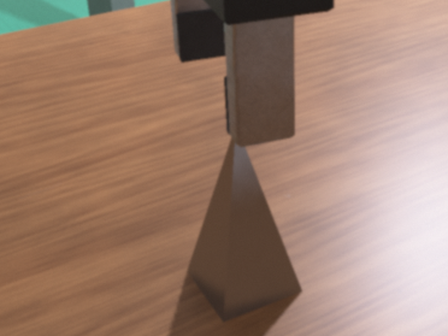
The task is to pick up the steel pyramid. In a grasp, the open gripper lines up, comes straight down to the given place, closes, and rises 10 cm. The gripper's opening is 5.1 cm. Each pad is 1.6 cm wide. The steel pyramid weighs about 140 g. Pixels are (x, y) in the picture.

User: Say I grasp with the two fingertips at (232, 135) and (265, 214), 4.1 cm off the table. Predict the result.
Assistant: It's held firmly, and lifts cleanly.
